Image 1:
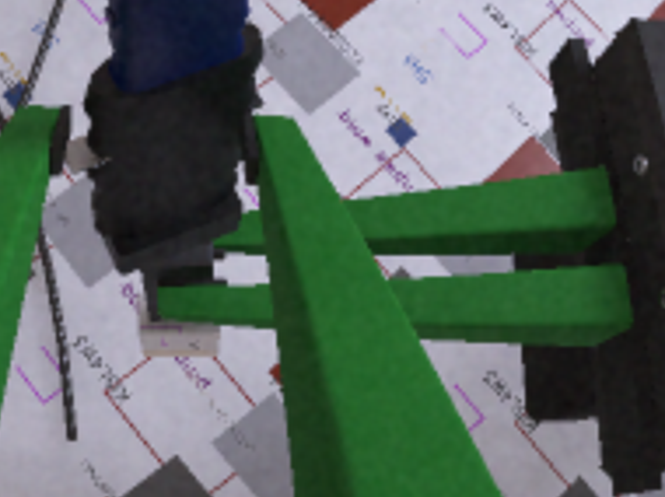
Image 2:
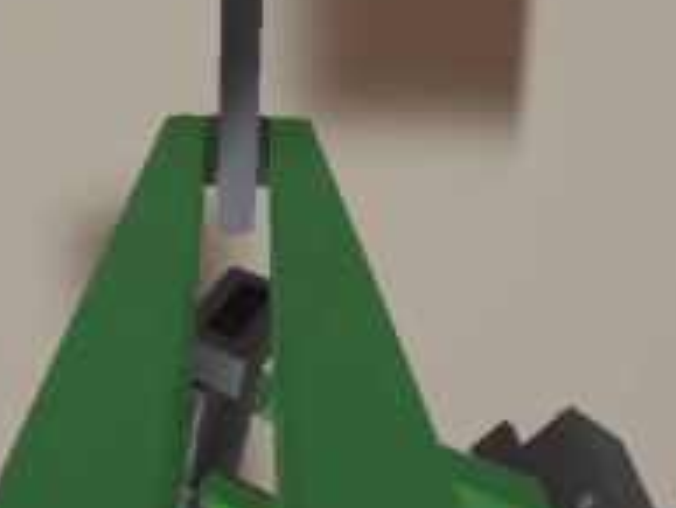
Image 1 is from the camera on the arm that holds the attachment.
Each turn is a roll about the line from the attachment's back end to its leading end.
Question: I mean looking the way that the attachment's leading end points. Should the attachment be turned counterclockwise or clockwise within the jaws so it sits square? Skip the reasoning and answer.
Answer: clockwise
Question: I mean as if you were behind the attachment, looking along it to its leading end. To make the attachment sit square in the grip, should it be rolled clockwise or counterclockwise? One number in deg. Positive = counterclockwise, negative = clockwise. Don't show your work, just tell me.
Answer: -26
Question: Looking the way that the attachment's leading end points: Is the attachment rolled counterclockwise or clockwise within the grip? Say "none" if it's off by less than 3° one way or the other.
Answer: counterclockwise
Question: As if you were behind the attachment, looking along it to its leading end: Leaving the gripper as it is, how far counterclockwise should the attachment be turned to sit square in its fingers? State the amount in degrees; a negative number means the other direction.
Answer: -26
